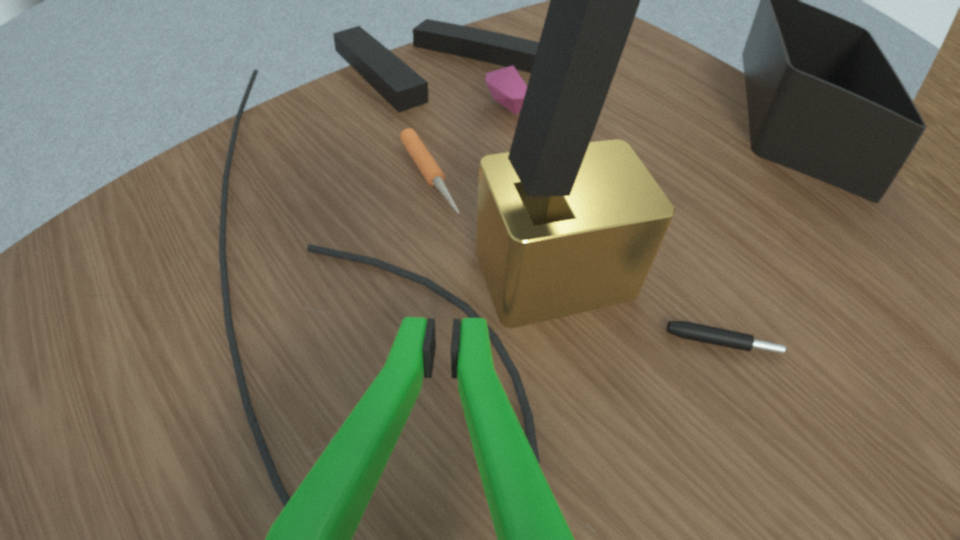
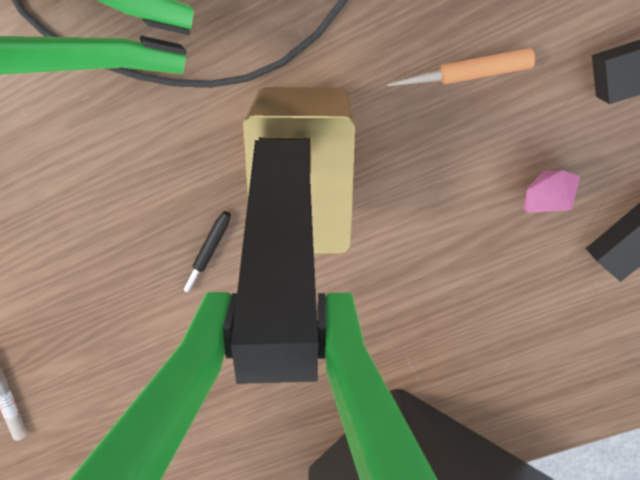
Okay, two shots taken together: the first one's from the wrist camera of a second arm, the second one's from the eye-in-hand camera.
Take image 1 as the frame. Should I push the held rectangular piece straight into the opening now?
Not yet. Swing the held rectangular piece's back end 7.6° left and 6.8° to the near side, pivoting on its leading end. Move the held rectangular piece 3 mm right and 2 mm to the far side. Then push it straight in.
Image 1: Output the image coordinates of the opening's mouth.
x=544, y=200
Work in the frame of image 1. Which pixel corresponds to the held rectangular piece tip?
x=538, y=176
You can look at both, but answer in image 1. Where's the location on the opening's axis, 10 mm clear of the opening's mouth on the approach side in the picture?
x=547, y=179
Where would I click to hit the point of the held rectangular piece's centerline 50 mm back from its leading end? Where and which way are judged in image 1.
x=580, y=41
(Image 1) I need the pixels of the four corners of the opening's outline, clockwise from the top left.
x=514, y=183, x=553, y=177, x=575, y=218, x=533, y=225
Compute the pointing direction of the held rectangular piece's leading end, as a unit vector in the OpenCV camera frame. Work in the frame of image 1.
[-0.19, 0.68, 0.70]
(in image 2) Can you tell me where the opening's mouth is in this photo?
x=284, y=155
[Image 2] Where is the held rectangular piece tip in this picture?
x=282, y=156
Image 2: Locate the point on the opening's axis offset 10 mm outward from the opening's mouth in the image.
x=283, y=163
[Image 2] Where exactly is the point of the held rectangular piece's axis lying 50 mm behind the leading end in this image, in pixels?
x=280, y=230
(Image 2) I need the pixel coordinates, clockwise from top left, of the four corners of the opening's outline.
x=258, y=138, x=310, y=138, x=310, y=173, x=260, y=172
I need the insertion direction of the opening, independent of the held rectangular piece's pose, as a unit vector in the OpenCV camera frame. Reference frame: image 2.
[0.00, -0.47, 0.88]
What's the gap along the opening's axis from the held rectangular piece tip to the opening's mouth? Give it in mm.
12 mm
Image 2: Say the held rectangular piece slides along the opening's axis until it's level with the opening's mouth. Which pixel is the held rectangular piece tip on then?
x=284, y=147
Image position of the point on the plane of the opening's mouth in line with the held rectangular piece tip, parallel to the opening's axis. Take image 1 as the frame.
x=534, y=202
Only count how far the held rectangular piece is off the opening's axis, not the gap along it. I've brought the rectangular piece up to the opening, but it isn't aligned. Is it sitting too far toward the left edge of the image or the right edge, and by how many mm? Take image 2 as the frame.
The left edge, 1 mm
